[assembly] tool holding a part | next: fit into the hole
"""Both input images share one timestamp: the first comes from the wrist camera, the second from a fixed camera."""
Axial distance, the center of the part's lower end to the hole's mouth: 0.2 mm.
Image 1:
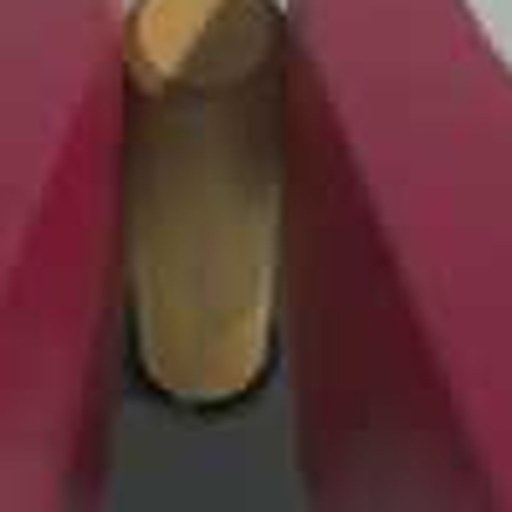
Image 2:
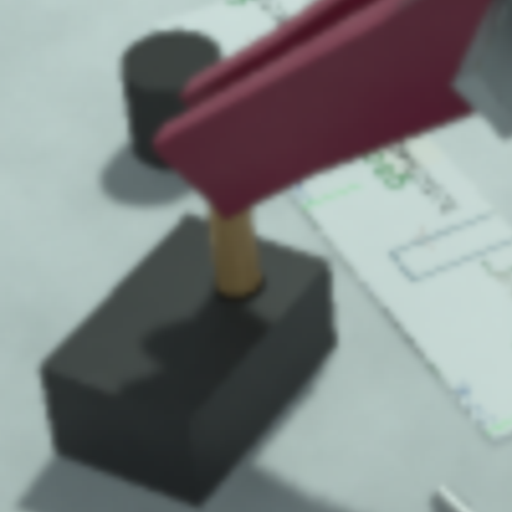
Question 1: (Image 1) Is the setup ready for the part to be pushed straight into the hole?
Yes. It's lined up and straight, so slide it straight in.
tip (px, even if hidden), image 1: [202, 347]
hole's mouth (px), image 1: [202, 349]
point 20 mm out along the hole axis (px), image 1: [203, 240]
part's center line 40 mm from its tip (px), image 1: [204, 92]
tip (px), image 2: [238, 283]
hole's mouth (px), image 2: [239, 284]
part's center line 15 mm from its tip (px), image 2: [232, 232]
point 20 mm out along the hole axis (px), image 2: [231, 215]
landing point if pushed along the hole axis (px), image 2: [238, 284]
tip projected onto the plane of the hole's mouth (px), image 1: [202, 347]
